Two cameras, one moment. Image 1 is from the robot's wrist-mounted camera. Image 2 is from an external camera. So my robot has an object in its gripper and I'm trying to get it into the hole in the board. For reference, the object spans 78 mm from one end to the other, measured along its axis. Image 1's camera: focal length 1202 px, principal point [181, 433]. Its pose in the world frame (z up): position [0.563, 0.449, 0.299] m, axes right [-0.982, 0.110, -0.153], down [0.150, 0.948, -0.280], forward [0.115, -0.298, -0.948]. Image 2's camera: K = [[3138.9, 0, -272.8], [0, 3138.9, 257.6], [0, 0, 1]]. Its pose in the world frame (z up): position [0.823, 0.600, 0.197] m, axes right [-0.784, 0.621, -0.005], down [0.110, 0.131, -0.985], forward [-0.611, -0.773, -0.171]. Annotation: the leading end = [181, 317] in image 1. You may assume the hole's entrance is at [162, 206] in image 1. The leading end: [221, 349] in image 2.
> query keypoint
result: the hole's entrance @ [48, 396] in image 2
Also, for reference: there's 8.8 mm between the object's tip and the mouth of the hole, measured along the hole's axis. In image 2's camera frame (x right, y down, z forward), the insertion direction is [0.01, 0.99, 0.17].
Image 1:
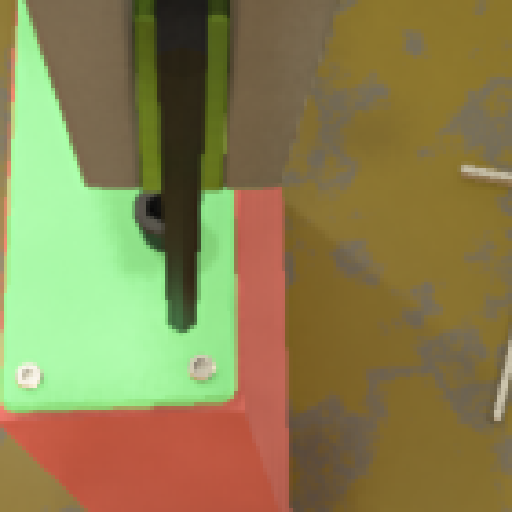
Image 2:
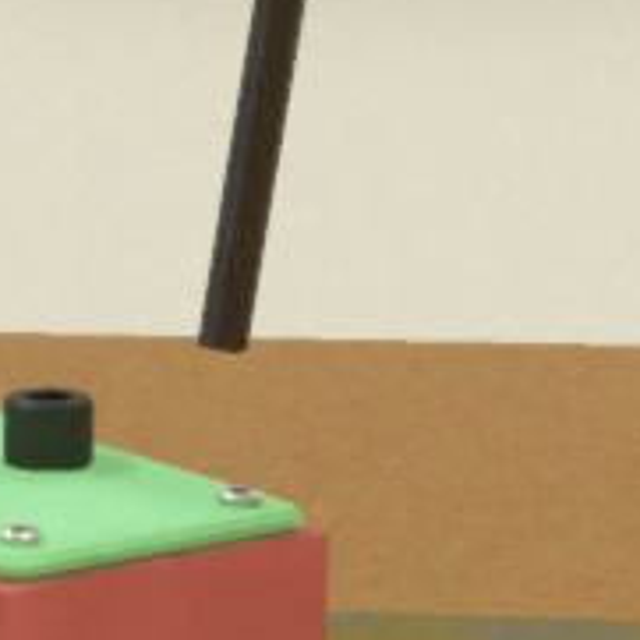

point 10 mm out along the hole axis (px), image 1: [151, 177]
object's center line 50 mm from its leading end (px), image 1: [181, 164]
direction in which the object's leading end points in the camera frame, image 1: [0.00, 0.25, 0.97]
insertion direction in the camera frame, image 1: [0.15, 0.28, 0.95]
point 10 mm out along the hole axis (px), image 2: [49, 308]
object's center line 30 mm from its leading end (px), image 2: [268, 67]
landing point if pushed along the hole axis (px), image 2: [220, 430]
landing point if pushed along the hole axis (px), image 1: [190, 338]

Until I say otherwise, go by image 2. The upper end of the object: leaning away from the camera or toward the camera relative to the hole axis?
away

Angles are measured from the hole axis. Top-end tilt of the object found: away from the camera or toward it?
The top end is tilted 4.0° away from the camera.

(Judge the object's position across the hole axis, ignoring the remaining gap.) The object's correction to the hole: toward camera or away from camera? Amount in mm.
Away from camera, 15 mm.
